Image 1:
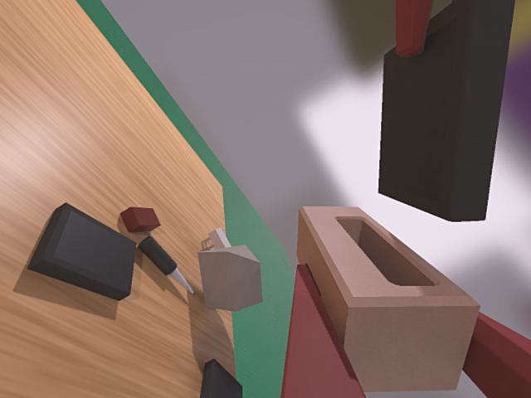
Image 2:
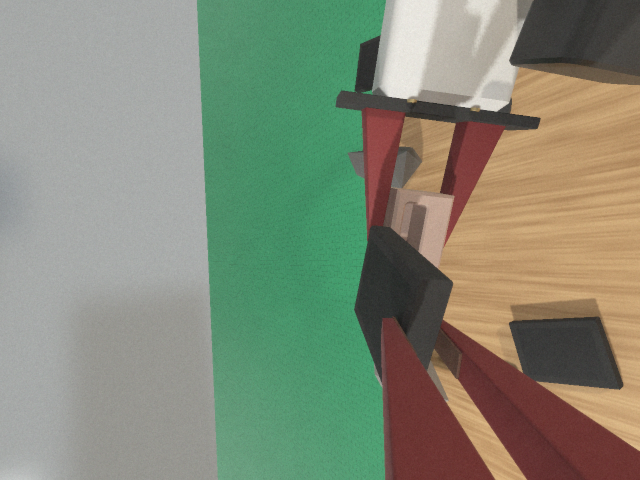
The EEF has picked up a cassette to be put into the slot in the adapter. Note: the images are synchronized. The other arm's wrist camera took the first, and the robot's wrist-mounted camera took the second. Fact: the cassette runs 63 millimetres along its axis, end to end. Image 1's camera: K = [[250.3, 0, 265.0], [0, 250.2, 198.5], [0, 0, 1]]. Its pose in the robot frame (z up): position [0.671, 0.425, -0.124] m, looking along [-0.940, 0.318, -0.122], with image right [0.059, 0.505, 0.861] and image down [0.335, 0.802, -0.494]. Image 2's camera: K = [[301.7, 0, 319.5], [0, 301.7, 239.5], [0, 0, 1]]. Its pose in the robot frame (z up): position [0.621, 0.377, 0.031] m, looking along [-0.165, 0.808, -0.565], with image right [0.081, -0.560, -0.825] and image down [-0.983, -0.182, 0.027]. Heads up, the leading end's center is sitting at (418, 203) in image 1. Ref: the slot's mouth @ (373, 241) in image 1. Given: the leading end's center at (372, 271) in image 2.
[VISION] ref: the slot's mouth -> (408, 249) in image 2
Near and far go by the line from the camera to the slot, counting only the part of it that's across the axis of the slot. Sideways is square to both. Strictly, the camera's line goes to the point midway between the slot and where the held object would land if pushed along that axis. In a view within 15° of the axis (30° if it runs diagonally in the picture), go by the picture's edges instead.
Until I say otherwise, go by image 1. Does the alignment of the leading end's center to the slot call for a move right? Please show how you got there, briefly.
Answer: Leading end at (418, 203), slot at (373, 241)
Gap along the axis ≈ 11.0 mm
Pushed straight in, it lands at (414, 228)
Its miss has a component of 37.6 px right
Scale that way ≈ 2.89 px/mm
Offset = 37.6 / 2.89 = 13.0 mm
Final answer: no
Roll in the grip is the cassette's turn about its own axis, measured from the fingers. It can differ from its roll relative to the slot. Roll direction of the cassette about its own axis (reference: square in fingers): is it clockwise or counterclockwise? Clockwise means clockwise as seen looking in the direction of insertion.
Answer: clockwise
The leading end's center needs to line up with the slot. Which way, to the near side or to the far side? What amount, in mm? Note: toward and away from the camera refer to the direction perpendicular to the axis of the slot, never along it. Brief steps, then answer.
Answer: Image 1: leading end at (418, 203), slot at (373, 241)
Image 2: leading end at (372, 271), slot at (408, 249)
Let g be the gap along the axis, d the offset away from image 1's camera, and s the offset to the right in image 1
s ≈ 13.0 mm
In image 1 it looks 18.2 mm out along the axis: 0.92 g + 0.39 d - 0.03 s = 18.2
In image 2 it looks 21.4 mm across the axis (down is positive): 1.0 d = 21.4
Solving: g = 11.1 mm, d = 21.4 mm
Final answer: 21.4 mm to the near side
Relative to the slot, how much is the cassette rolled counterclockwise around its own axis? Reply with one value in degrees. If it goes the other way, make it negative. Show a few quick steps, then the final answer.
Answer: Across its leading end, its midline runs from (404, 204) to (433, 202)
Matched to the slot, that would run from (404, 204) to (432, 202)
So it's rolled about 1° clockwise
Final answer: -1
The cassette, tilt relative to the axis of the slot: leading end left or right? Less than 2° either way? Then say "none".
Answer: right
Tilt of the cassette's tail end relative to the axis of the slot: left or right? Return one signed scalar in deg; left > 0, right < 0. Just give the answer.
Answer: 5
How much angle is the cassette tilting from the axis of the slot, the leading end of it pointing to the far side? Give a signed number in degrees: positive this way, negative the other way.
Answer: -2
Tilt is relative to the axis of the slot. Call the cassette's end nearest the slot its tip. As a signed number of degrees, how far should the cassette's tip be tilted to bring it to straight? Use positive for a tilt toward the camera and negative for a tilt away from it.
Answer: -2°
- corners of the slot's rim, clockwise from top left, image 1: (335, 217), (362, 217), (439, 283), (393, 283)
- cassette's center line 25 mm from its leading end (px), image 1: (423, 140)
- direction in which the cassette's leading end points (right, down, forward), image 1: [0.05, 0.98, 0.20]
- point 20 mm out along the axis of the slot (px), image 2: (422, 259)
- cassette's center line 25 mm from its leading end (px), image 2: (385, 293)
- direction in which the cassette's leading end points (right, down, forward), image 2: [-0.09, -0.31, 0.95]
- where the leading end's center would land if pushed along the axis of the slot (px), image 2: (367, 264)
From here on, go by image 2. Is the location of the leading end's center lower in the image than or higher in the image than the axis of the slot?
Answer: lower
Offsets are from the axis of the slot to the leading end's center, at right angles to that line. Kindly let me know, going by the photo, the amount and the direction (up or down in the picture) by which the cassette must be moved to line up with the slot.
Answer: Up, 9.0 mm
